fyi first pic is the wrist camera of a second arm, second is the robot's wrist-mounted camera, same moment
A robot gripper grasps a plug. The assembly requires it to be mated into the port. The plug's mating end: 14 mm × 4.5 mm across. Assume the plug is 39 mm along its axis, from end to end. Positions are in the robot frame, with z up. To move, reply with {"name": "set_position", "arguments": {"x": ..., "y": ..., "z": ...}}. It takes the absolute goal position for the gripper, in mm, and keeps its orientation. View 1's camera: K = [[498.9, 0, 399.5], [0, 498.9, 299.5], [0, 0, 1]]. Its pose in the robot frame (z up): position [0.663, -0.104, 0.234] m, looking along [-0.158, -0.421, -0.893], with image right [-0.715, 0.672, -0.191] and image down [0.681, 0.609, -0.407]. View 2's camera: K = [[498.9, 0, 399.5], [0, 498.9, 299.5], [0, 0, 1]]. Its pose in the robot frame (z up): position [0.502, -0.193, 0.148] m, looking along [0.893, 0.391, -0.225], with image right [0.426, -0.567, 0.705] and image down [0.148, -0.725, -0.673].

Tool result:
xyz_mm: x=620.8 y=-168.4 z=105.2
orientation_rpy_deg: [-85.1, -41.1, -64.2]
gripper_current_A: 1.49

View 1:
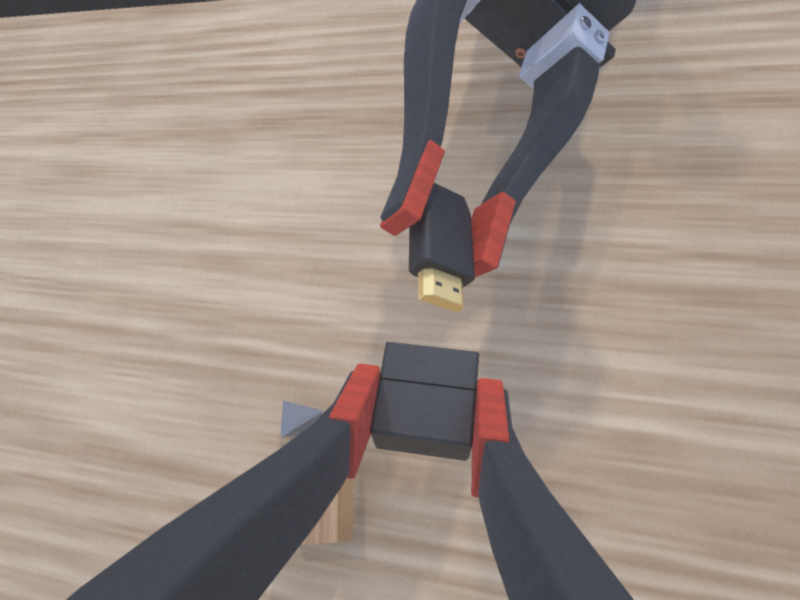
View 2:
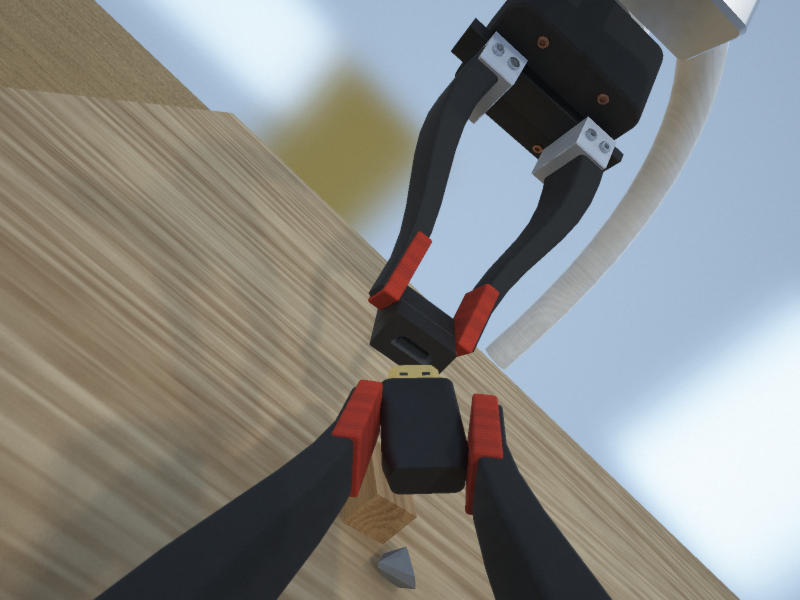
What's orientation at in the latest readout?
[-85.1, -41.1, -64.2]

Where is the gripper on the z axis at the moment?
105.2

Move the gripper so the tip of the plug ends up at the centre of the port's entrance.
{"name": "set_position", "arguments": {"x": 634.3, "y": -159.3, "z": 104.9}}

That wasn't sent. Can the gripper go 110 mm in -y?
{"name": "set_position", "arguments": {"x": 620.8, "y": -278.4, "z": 105.2}}
